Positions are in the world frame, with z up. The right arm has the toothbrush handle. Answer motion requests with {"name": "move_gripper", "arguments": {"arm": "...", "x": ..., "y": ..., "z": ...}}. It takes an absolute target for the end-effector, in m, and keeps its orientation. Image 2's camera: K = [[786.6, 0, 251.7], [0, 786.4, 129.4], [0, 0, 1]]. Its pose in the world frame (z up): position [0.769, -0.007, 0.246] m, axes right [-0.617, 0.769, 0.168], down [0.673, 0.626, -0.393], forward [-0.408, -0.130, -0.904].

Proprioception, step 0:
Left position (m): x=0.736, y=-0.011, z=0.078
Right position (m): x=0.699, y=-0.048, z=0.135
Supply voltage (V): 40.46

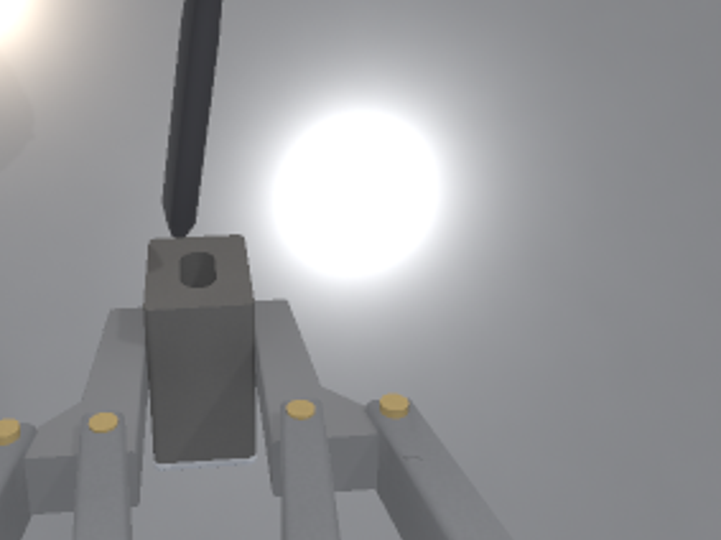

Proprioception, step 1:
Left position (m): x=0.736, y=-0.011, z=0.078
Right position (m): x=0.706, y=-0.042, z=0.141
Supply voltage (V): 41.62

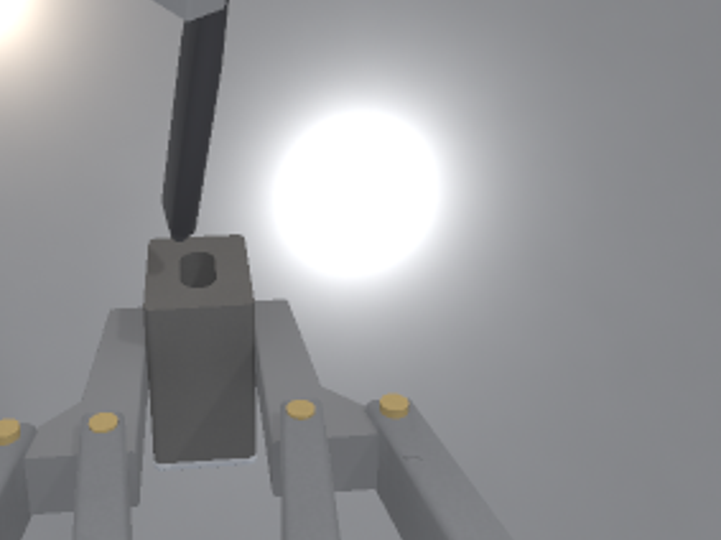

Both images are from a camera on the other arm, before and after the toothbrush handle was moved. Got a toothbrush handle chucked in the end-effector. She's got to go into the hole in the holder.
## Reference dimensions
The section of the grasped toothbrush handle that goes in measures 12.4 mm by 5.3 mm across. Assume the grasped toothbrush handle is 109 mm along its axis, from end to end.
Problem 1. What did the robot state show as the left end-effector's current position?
x=0.736, y=-0.011, z=0.078
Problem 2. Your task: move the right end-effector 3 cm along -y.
{"name": "move_gripper", "arguments": {"arm": "right", "x": 0.706, "y": -0.072, "z": 0.141}}
